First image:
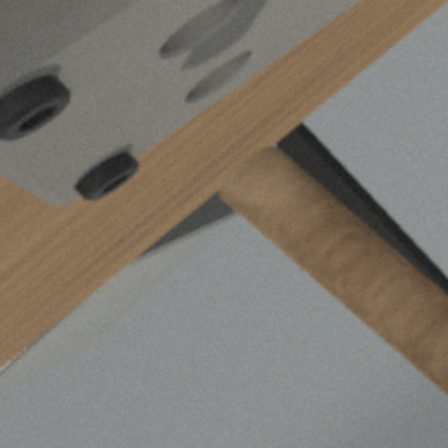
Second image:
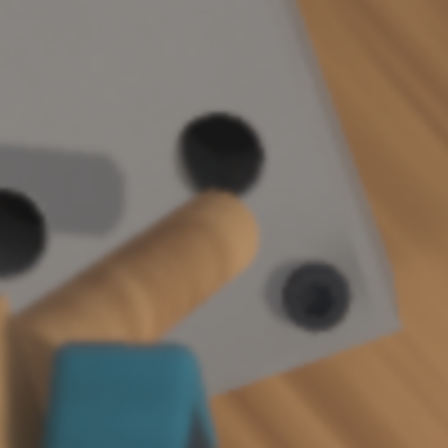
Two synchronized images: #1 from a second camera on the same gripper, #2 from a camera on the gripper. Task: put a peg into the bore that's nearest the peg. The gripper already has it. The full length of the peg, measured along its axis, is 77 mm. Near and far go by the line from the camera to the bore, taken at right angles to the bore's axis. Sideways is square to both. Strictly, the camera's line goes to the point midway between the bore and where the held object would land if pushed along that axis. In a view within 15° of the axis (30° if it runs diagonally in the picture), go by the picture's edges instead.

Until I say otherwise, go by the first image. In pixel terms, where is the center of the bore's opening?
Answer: [222, 76]
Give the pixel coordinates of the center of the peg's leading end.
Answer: [250, 173]
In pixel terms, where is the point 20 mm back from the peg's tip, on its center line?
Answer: [408, 311]
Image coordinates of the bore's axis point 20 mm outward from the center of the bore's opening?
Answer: [370, 233]
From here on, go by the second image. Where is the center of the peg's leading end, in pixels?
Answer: [216, 234]
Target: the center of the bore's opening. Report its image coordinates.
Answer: [218, 157]
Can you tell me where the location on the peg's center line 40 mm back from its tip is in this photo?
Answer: [15, 383]
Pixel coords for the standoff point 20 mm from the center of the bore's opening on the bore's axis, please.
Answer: [205, 207]
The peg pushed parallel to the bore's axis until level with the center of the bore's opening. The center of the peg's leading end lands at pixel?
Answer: [221, 211]
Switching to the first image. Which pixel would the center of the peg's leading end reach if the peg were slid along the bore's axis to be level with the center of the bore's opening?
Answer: [180, 100]
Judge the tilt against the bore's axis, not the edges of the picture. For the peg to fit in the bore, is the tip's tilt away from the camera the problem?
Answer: Yes
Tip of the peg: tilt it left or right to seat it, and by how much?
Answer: Right by 5°
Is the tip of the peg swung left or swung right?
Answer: It's swung left.
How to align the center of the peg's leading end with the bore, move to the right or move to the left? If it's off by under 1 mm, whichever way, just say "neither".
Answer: Right
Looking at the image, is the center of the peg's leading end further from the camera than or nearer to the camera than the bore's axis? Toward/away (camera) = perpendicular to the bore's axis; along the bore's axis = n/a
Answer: Nearer
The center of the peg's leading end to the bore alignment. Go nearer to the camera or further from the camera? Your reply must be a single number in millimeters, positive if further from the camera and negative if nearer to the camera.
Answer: +1.6
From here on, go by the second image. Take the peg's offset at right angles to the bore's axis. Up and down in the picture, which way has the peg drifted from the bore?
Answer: Down
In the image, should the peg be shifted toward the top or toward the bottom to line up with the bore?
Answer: Toward the top
